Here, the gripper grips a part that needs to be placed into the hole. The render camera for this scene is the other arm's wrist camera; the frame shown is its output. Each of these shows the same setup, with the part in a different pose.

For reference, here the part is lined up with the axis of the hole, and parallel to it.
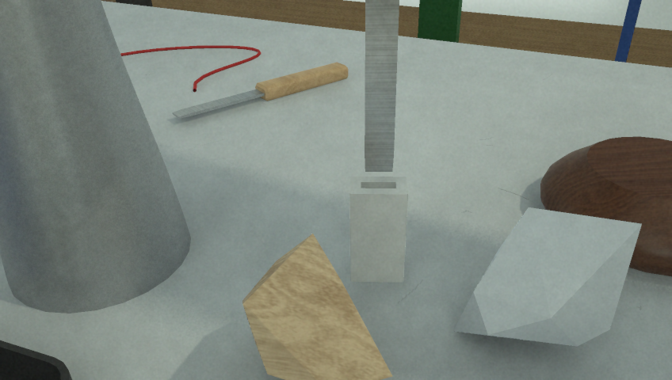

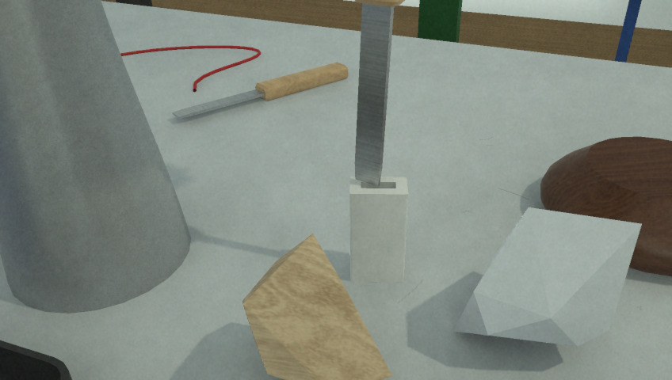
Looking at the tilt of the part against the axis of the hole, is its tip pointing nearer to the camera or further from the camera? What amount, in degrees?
2 degrees nearer
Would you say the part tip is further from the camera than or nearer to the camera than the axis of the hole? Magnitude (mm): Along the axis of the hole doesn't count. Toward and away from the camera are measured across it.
1.1 mm further
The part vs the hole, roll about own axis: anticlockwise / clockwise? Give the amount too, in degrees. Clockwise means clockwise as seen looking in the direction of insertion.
30 degrees clockwise
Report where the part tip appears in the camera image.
[367, 182]
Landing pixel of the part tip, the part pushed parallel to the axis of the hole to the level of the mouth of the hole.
[367, 183]
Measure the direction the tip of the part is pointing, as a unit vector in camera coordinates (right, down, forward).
[-0.03, 0.88, 0.48]
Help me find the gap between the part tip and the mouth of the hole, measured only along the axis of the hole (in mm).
0.7

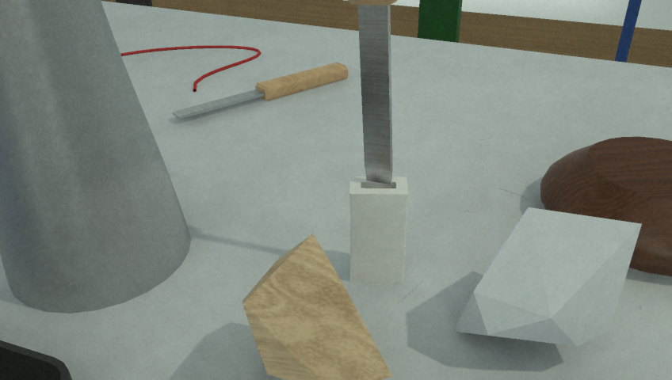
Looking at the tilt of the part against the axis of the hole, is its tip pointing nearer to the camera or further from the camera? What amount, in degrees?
2 degrees nearer
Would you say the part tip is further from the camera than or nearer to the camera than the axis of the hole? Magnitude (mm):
2.0 mm further
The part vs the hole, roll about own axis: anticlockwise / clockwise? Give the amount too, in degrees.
25 degrees clockwise
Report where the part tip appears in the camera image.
[378, 181]
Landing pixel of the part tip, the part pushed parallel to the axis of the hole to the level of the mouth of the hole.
[378, 182]
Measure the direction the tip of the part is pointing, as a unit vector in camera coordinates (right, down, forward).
[0.06, 0.88, 0.47]
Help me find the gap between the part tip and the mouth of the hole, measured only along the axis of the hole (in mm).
0.5

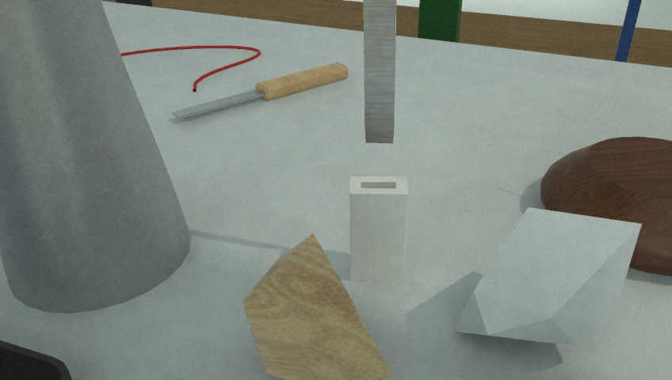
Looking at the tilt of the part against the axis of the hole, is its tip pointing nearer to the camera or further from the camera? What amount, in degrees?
1 degree nearer
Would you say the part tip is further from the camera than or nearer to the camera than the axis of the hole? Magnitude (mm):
4.8 mm further
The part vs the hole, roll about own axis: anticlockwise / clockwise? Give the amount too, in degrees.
6 degrees clockwise
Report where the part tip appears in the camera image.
[379, 142]
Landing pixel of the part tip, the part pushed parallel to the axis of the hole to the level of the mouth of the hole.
[378, 179]
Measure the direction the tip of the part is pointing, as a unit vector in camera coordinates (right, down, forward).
[0.04, 0.87, 0.50]
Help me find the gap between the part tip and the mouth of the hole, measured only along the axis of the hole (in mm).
17.8
